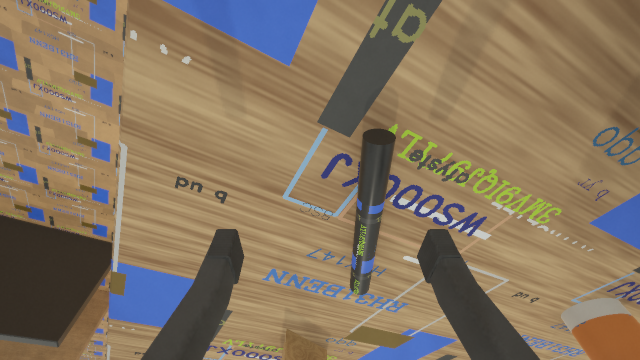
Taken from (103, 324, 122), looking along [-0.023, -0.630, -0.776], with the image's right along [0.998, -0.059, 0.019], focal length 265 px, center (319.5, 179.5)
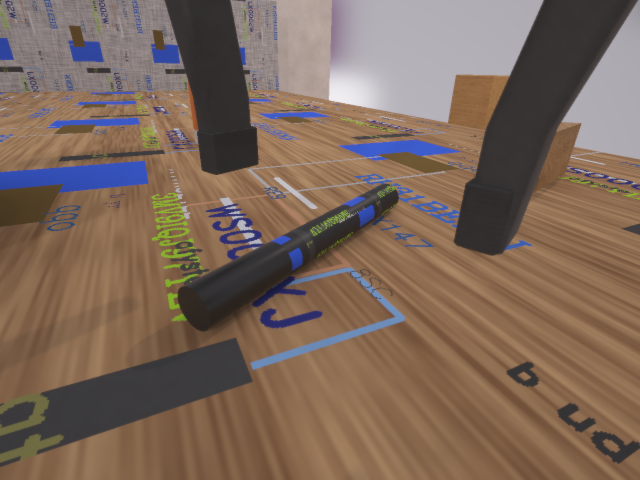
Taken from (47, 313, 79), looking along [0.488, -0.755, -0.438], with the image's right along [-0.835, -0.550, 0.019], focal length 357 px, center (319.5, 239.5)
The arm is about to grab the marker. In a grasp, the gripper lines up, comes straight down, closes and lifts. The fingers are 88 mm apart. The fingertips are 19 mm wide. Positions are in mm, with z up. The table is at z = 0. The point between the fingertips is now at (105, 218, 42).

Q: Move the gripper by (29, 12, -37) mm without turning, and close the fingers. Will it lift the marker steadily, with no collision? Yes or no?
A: Yes
